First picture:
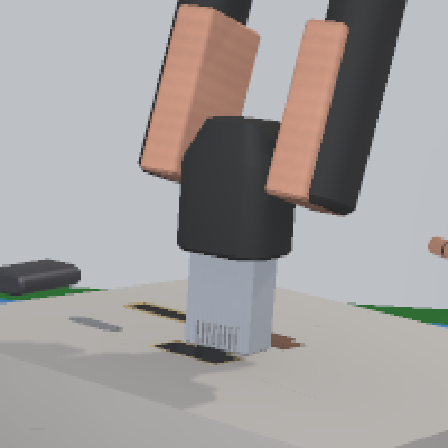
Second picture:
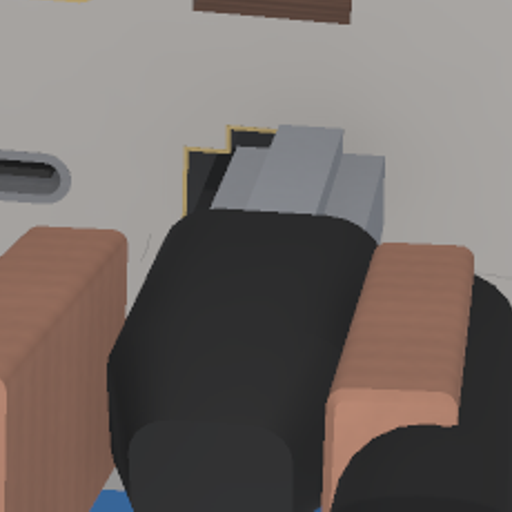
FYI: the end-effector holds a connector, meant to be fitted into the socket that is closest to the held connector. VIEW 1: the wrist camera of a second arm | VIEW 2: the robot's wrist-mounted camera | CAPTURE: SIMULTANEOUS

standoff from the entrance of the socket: 1.7 mm
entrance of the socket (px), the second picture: (263, 196)
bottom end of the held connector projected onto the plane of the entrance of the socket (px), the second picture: (314, 175)
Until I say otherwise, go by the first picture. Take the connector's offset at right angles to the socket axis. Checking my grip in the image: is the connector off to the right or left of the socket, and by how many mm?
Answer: Right, 4.6 mm
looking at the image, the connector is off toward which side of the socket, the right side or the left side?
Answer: the right side
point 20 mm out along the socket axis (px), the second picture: (217, 334)
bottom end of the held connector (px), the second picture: (311, 185)
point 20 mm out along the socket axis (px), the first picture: (212, 226)
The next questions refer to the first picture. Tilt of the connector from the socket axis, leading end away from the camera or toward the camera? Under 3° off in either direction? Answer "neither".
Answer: neither
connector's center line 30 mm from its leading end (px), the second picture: (229, 427)
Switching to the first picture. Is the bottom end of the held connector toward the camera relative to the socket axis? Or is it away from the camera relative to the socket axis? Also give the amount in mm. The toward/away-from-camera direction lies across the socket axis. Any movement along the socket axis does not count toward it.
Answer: toward, 0.3 mm
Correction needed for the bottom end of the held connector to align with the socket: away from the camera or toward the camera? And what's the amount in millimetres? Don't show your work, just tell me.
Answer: away, 0.3 mm
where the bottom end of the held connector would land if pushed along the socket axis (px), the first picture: (225, 356)
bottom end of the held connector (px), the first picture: (227, 346)
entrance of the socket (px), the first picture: (196, 352)
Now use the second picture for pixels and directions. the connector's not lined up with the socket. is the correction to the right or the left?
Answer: to the left
